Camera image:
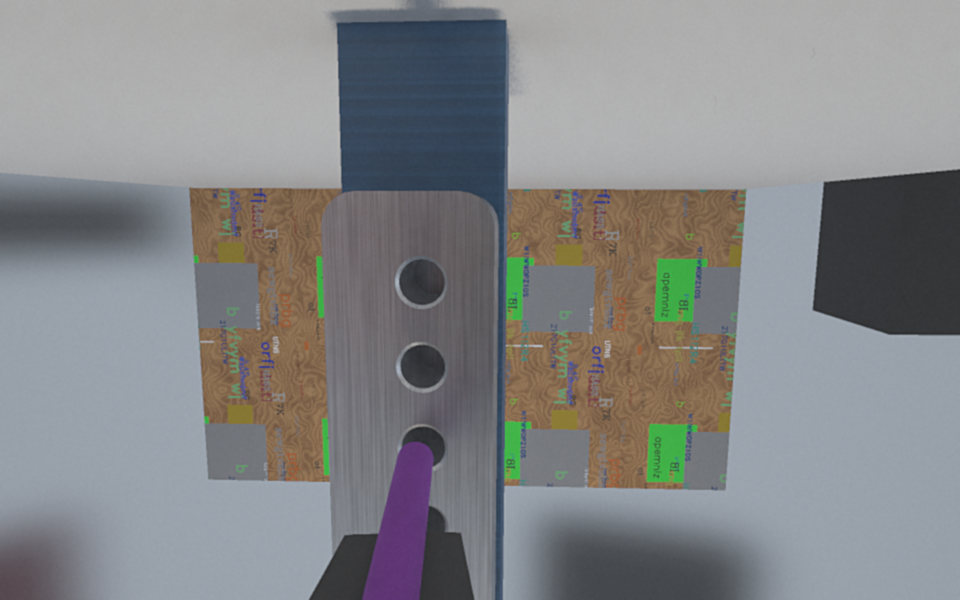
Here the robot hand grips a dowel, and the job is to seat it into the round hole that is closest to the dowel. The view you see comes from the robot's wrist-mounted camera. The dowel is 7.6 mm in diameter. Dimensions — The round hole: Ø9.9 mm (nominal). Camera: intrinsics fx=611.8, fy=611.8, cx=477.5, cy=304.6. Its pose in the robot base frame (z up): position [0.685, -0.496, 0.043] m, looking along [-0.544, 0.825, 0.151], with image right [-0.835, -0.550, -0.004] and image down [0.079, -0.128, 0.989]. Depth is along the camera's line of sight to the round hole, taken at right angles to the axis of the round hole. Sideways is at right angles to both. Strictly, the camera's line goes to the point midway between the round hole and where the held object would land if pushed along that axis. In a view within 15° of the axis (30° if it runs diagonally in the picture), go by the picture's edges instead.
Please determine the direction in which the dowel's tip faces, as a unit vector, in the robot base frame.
[-0.52, 0.85, -0.01]
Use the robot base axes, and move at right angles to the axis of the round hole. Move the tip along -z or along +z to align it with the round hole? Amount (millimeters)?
+z, 0.8 mm
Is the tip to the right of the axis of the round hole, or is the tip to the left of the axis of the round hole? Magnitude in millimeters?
Left, 0.6 mm
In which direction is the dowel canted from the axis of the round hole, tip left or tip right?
Left
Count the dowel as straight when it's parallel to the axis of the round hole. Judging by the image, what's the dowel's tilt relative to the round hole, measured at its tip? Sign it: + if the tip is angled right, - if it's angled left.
-6°
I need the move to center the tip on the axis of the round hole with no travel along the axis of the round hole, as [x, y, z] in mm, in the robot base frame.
[-0.2, -0.2, 0.8]
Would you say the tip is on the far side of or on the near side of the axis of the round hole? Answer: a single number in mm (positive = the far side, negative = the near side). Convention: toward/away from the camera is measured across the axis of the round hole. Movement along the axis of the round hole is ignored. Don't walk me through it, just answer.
-0.6
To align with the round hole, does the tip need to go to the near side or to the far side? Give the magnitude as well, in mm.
Far side, 0.6 mm
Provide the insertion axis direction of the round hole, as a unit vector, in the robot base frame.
[-0.61, 0.79, 0.00]
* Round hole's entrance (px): (422, 448)
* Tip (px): (415, 459)
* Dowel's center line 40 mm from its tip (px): (395, 572)
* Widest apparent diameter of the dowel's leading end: 36 px
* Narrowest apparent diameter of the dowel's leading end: 34 px
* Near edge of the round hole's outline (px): (431, 429)
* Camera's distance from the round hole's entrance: 14.0 cm
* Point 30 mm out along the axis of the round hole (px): (394, 514)
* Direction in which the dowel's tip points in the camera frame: [-0.03, -0.16, 0.99]
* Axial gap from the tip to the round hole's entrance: 7.6 mm
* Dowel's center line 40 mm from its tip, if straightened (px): (366, 569)
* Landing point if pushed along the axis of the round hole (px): (421, 445)
